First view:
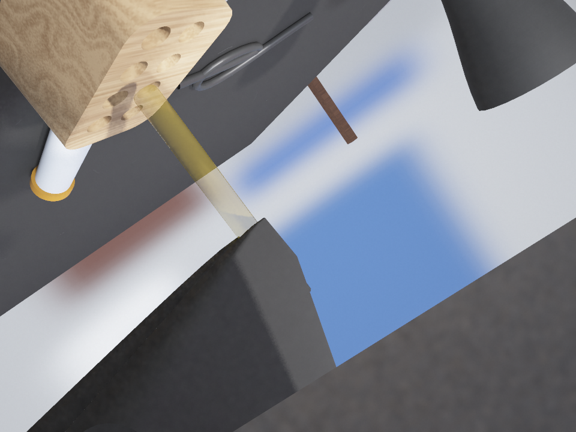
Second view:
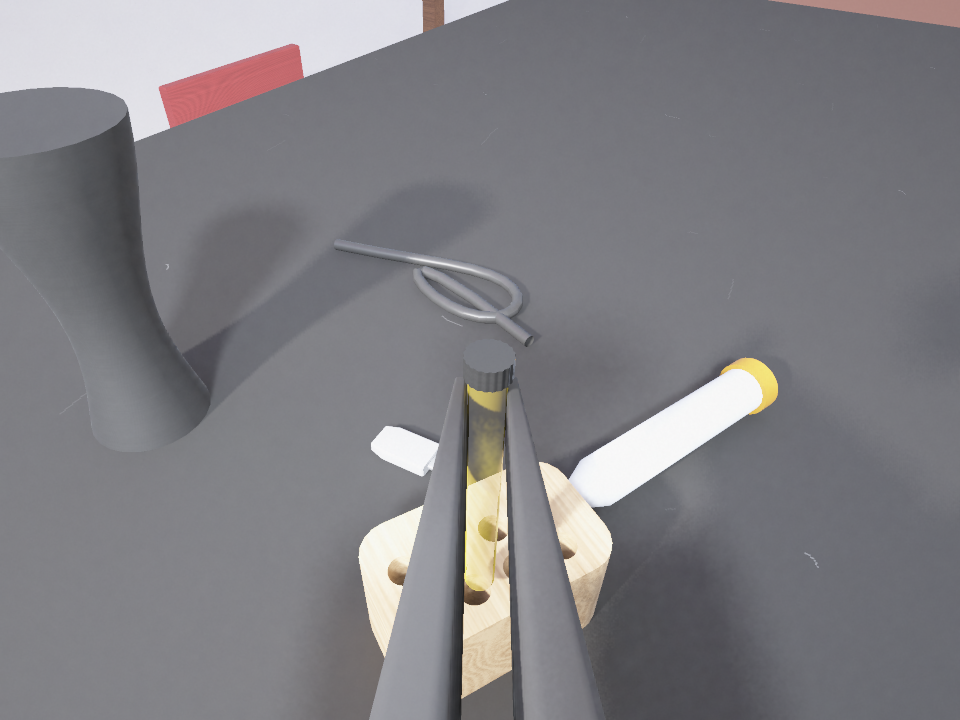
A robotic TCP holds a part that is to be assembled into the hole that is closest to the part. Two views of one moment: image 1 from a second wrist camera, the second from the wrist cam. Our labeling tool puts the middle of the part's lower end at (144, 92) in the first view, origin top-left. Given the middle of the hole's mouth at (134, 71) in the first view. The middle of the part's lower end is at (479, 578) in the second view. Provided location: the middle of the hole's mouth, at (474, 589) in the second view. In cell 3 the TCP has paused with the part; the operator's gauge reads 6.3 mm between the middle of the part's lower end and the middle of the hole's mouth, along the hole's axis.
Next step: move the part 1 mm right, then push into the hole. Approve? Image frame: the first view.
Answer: Yes. It's already straight, so go ahead.
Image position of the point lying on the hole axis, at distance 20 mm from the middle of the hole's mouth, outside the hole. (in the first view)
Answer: (175, 127)
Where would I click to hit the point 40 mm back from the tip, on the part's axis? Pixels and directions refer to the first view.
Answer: (225, 199)
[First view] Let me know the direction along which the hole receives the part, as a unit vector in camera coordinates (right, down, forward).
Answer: [-0.58, -0.80, -0.14]
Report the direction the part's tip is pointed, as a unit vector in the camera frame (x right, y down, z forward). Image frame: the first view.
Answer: [-0.58, -0.80, -0.14]
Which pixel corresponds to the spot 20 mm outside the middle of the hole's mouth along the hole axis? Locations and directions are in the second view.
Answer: (476, 549)
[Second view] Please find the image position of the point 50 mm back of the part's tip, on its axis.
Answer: (484, 458)
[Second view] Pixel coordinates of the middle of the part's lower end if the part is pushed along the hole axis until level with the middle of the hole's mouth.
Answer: (478, 590)
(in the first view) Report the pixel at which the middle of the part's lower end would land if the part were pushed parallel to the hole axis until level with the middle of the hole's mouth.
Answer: (130, 74)
